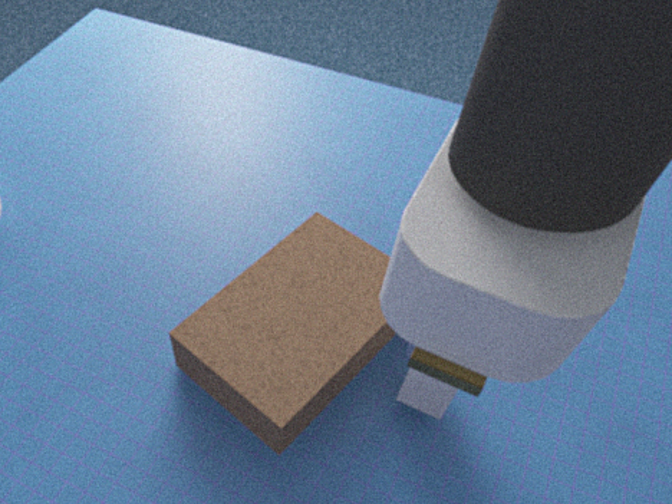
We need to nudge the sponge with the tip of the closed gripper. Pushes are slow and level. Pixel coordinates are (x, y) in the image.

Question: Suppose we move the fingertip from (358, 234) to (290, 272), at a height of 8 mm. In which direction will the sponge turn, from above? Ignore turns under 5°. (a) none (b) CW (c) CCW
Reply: c
